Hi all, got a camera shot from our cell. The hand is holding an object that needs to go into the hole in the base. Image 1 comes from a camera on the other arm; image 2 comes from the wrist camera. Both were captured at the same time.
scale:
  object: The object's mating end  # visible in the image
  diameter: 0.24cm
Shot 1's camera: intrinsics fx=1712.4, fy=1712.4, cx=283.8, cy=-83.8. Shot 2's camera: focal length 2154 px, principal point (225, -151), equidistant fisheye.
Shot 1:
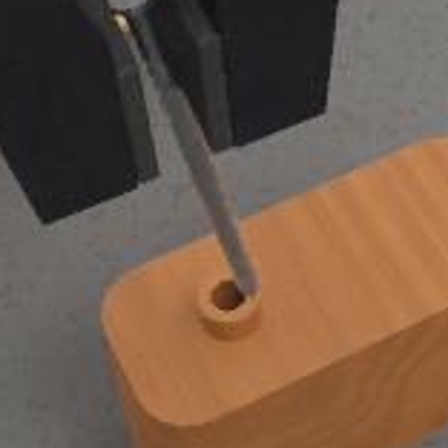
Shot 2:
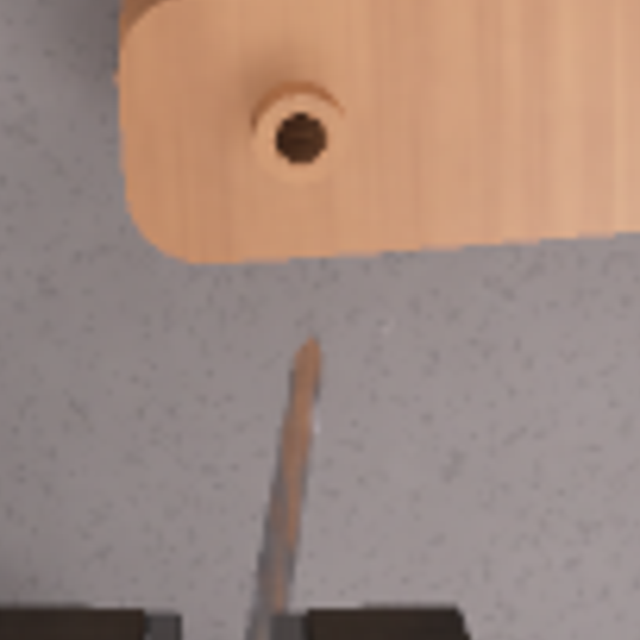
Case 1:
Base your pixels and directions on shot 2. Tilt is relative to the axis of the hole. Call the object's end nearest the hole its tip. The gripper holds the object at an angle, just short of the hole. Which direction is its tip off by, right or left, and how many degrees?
Right, 9 degrees

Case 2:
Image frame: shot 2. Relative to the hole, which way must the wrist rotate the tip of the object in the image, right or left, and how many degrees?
Left, 9 degrees

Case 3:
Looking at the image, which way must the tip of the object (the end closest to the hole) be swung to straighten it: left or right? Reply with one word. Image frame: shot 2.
left

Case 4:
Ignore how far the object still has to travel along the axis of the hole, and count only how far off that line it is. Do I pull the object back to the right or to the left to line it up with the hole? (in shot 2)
right

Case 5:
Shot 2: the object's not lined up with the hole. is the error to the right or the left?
to the left

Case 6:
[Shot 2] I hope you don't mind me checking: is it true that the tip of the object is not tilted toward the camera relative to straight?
No

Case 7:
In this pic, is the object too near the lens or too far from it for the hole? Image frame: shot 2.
Too far

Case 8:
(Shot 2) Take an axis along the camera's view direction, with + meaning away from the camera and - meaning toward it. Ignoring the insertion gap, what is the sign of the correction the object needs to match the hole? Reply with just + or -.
-
